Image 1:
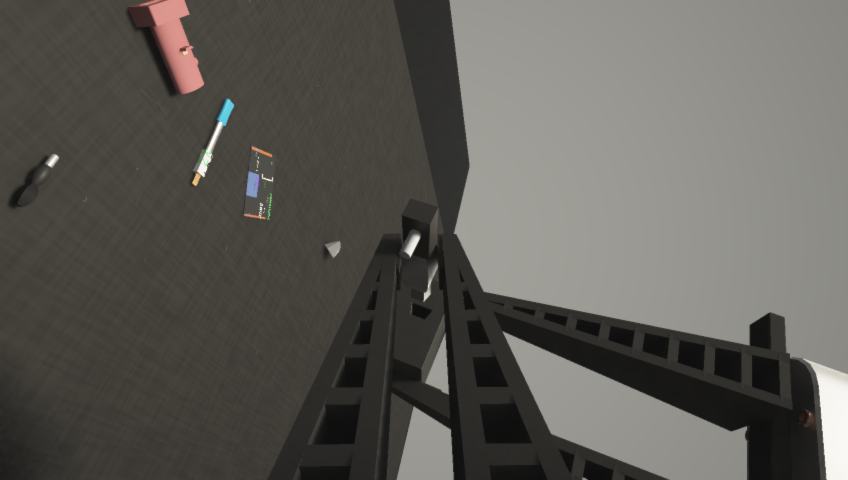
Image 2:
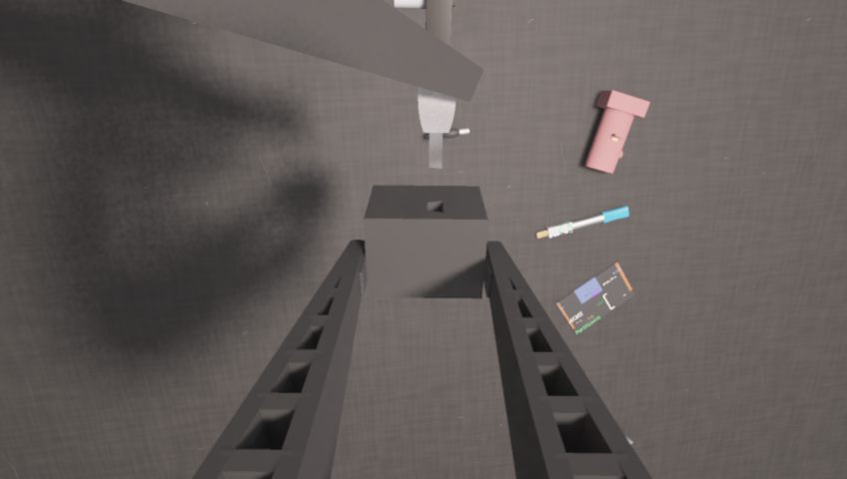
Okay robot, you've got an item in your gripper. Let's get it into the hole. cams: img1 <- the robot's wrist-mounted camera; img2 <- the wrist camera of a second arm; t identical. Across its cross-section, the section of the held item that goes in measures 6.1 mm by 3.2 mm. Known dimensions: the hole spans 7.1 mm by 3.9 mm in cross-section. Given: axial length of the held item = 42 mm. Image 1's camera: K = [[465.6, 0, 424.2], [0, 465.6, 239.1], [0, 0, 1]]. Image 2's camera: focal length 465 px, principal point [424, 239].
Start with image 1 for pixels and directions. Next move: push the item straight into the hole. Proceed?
Yes. It's lined up and straight, so push it straight in.

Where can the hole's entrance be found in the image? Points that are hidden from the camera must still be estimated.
[419, 311]

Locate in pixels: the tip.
[419, 295]

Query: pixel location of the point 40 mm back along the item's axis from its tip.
[420, 217]

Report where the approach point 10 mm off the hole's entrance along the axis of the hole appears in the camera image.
[420, 297]

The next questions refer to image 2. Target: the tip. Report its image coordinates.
[435, 164]

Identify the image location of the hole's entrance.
[435, 206]

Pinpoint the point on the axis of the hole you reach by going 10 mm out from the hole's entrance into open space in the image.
[435, 170]

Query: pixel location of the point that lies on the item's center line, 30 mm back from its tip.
[438, 36]

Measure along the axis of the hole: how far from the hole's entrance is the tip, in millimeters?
11.6 mm

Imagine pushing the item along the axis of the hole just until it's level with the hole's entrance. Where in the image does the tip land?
[434, 206]

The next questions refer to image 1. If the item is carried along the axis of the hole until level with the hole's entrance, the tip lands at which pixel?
[419, 312]
